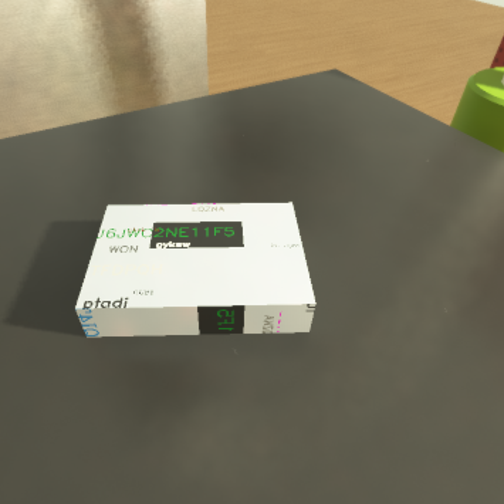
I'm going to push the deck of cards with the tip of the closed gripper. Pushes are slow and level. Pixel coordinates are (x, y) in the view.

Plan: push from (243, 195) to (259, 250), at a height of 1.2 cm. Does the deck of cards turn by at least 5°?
Yes.
